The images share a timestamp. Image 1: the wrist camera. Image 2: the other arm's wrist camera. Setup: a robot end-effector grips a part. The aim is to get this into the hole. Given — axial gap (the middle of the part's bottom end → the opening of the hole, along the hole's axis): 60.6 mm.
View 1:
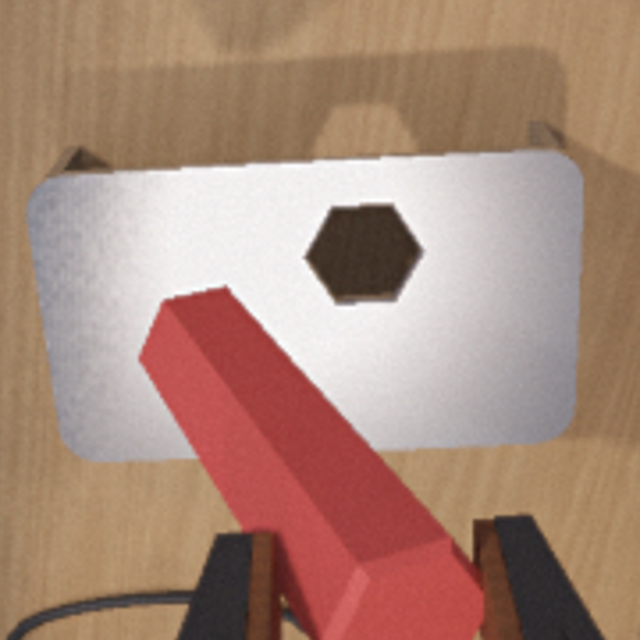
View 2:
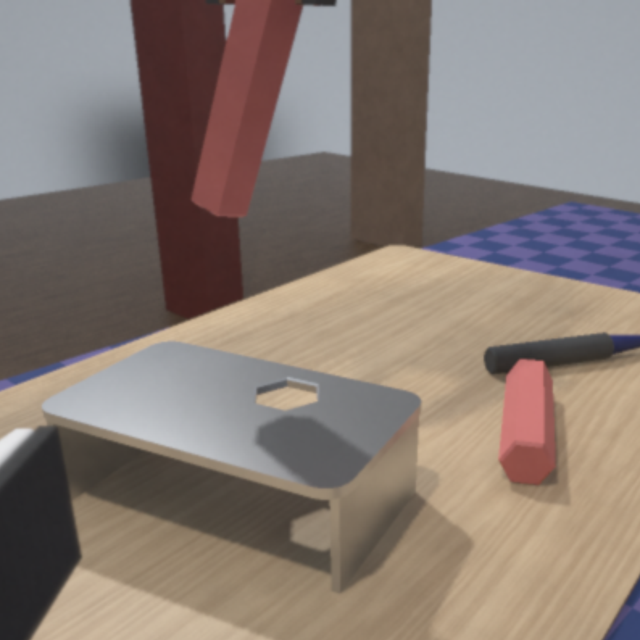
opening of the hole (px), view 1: [364, 254]
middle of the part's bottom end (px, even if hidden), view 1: [198, 340]
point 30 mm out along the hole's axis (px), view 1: [370, 310]
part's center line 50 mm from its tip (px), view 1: [315, 496]
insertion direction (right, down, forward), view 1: [0.02, -0.40, 0.92]
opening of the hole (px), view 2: [286, 393]
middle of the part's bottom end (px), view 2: [219, 204]
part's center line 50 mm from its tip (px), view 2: [256, 54]
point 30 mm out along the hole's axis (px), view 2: [282, 311]
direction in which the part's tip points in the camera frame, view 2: [-0.34, 0.75, 0.56]
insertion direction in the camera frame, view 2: [-0.02, 0.90, 0.44]
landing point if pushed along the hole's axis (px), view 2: [232, 367]
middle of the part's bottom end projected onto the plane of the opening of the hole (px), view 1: [224, 220]
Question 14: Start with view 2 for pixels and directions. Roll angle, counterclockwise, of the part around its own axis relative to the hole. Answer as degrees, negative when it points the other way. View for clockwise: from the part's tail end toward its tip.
1.4
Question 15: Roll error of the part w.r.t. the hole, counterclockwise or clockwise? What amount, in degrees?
counterclockwise, 1.4°
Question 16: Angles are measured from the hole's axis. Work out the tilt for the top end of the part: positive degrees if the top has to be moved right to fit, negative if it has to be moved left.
-17.0°
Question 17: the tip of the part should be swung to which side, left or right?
right
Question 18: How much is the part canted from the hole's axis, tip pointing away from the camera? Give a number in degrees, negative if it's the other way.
13.9
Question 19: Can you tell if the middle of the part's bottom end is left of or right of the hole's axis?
left
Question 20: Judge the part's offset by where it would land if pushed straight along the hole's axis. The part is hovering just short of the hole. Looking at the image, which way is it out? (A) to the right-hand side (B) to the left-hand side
B
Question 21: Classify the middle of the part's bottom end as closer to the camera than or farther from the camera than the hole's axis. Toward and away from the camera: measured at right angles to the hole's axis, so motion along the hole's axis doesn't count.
farther
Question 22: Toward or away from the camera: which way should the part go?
Toward the camera
